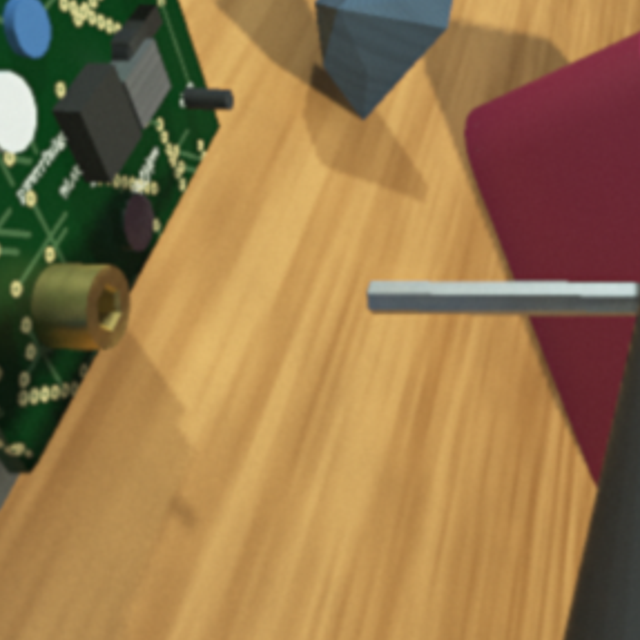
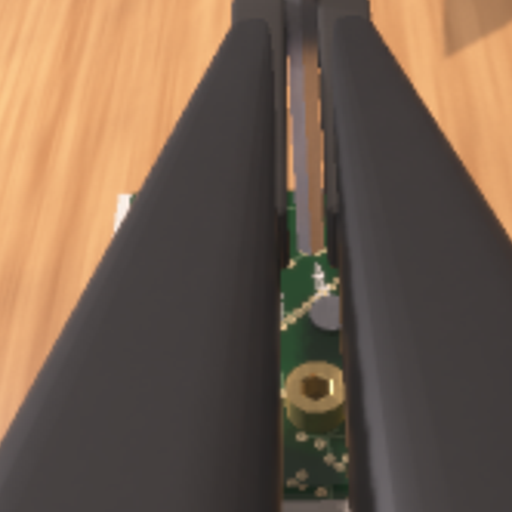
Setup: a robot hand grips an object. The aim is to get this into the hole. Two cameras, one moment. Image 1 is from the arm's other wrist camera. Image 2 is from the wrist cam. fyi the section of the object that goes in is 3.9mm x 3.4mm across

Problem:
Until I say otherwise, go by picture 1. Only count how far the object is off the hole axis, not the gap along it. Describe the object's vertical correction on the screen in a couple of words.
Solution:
Move it down
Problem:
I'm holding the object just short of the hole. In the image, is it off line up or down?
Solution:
up
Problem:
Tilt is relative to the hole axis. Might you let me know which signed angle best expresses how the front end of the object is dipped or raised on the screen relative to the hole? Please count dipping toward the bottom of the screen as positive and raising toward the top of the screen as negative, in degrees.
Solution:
+1.6°
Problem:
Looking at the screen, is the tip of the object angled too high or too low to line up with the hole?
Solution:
Too low
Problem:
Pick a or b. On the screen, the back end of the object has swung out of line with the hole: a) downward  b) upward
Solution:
b
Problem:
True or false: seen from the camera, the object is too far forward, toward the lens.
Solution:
False
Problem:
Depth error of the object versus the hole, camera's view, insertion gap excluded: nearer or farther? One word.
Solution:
farther
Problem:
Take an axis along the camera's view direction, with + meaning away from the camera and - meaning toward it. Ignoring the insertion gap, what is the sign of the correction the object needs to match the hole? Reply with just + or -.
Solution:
-
